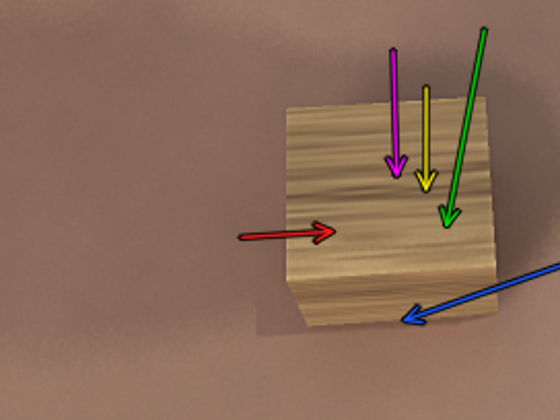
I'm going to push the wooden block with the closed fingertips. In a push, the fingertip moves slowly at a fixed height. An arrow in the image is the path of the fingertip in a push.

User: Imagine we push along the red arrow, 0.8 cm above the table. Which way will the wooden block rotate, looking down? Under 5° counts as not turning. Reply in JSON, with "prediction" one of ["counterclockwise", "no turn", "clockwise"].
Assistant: {"prediction": "no turn"}
